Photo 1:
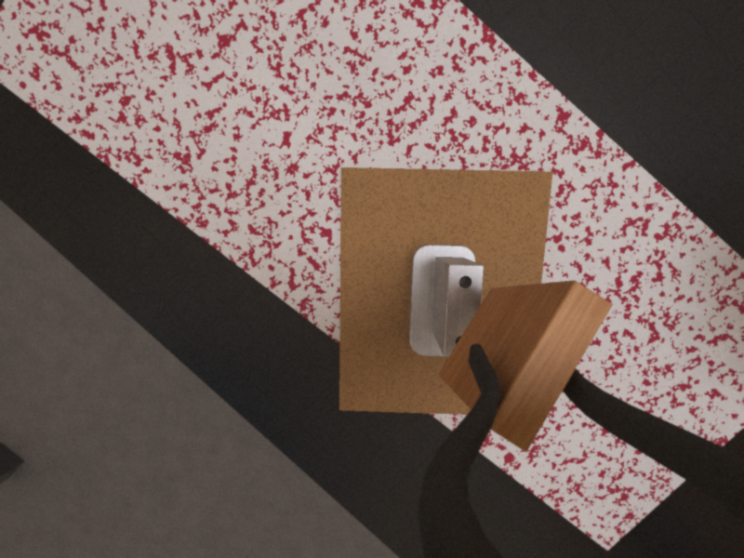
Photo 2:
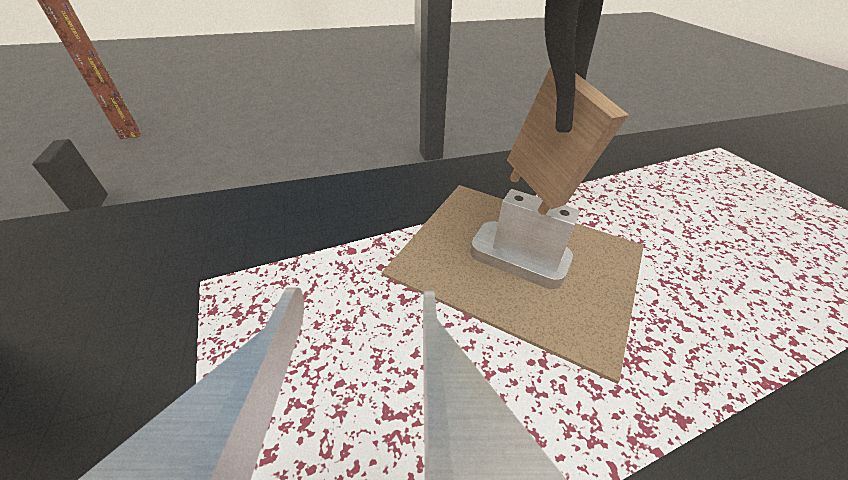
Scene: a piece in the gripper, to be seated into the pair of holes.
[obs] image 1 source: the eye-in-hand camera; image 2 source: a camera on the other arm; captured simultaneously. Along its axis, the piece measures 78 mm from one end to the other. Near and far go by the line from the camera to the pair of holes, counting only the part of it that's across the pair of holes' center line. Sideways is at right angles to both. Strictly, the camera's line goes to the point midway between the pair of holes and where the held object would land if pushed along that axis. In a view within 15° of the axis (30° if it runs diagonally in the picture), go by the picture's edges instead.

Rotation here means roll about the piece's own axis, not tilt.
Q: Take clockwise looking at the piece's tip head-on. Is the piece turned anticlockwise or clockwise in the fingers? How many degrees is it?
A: 31° anticlockwise
